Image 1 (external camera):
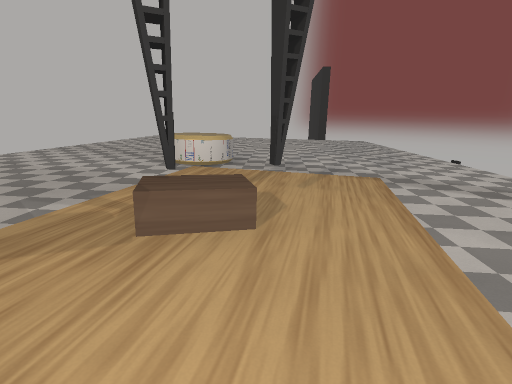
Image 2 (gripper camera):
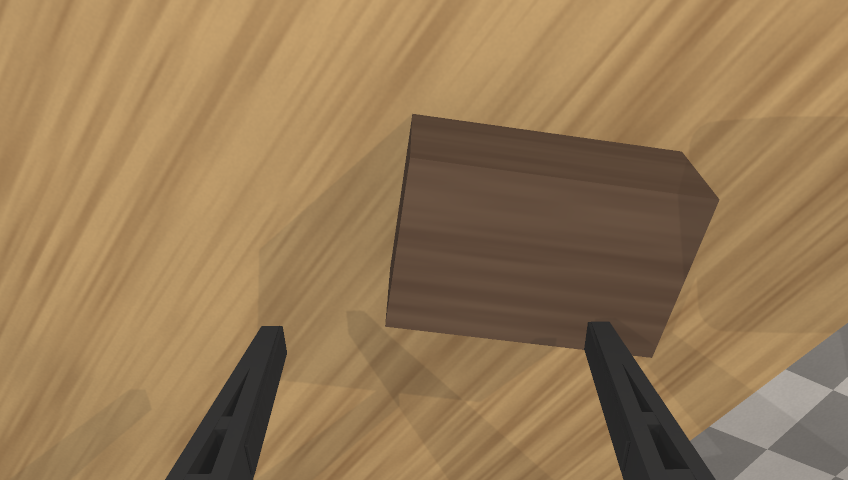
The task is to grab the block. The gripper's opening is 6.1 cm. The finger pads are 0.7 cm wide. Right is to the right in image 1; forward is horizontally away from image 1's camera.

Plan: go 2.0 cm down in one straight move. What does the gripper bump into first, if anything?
The block
